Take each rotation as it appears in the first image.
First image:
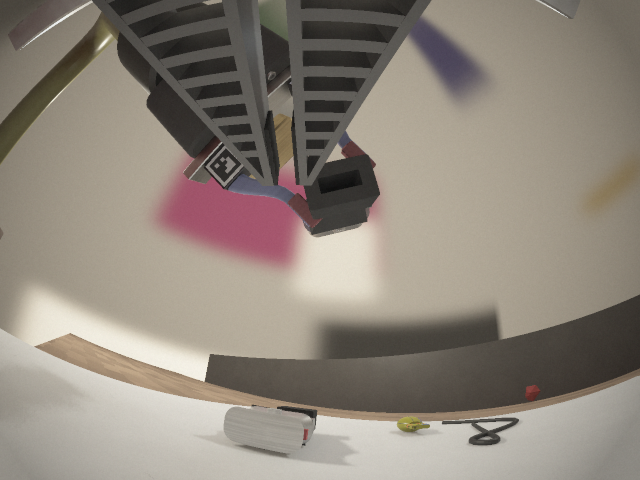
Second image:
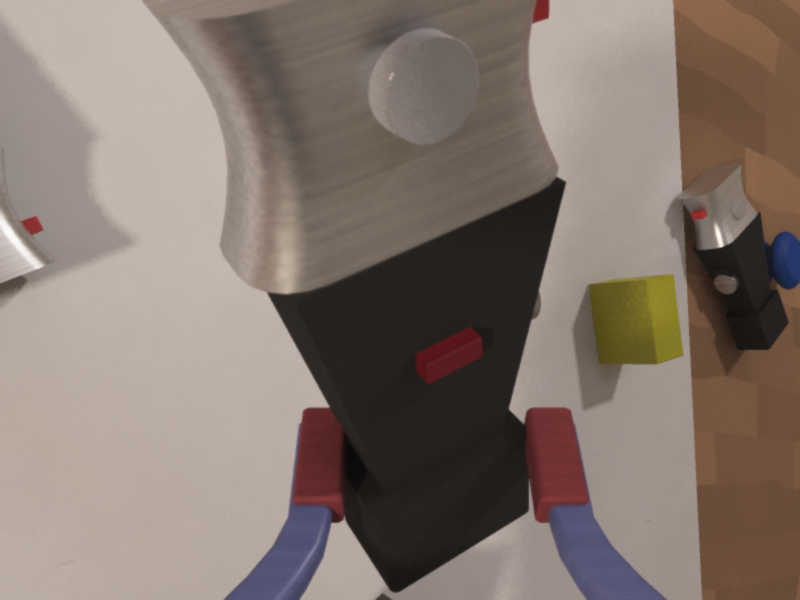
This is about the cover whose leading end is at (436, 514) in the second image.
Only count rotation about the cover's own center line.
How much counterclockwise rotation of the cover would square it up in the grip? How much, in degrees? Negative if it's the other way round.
31
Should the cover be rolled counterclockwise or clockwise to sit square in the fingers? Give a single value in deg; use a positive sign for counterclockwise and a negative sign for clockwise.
31
